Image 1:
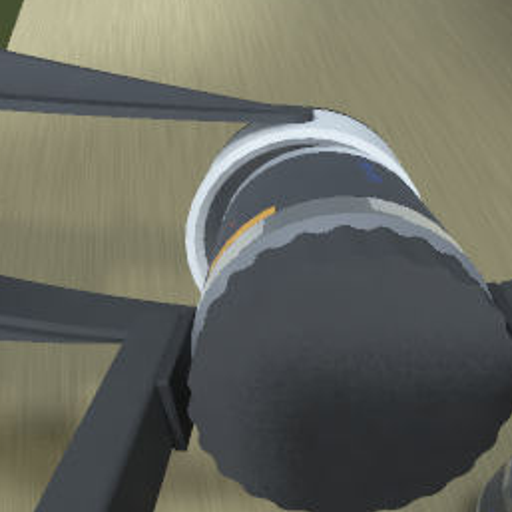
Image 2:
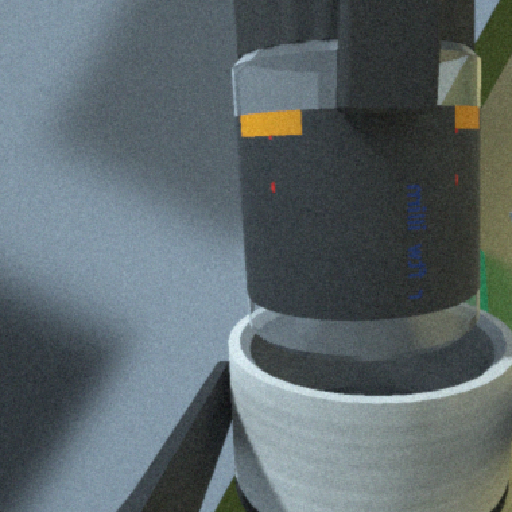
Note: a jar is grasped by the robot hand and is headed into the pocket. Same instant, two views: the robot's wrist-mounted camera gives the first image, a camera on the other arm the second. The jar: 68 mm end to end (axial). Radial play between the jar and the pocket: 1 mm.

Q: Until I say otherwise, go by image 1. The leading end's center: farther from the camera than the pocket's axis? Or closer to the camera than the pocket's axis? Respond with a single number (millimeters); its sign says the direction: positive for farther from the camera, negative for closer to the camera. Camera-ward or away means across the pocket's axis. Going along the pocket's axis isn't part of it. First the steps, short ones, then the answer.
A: Image 1: leading end at [323, 243], pocket at [307, 247]
Image 2: leading end at [364, 318], pocket at [371, 330]
Let g be the gap along the axis, d the offset away from image 1's camera, and s the offset to the right in image 1
s ≈ 3.9 mm
In image 1 it looks -0.7 mm out along the axis: 0.39 g + 0.92 d - 0.03 s = -0.7
In image 2 it looks 2.6 mm out along the axis: 0.93 g + 0.05 d + 0.38 s = 2.6
Solving: g = 1.3 mm, d = -1.2 mm
=> -1.2
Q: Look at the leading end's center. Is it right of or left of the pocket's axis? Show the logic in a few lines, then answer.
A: Leading end at [323, 243], pocket at [307, 247]
Gap along the axis ≈ 1.3 mm
Pushed straight in, it lands at [323, 241]
Its miss has a component of 15.9 px right
Scale that way ≈ 4.06 px/mm
Offset = 15.9 / 4.06 = 3.9 mm
=> right
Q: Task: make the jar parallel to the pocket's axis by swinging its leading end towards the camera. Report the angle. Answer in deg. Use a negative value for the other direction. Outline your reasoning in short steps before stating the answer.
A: If it were straight, the jar would be seen about 23° from end-on
It's seen about 21° from end-on
Its back end leans 23 - 21 = 2° closer to the camera, so its leading end points farther from the camera
=> 2
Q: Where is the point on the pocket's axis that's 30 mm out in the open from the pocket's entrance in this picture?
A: [309, 303]
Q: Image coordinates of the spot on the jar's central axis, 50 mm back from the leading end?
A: [344, 344]
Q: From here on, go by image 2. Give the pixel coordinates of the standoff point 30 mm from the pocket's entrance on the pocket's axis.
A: [372, 193]
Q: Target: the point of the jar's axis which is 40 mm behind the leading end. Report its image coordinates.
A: [358, 137]
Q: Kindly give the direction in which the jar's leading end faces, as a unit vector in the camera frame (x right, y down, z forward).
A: [0.04, 0.99, 0.17]
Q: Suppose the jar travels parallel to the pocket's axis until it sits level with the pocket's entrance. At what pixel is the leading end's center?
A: [364, 324]
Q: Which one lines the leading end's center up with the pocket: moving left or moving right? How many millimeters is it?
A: right, 1.7 mm
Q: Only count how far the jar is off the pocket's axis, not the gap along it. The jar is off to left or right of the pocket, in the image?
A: Left
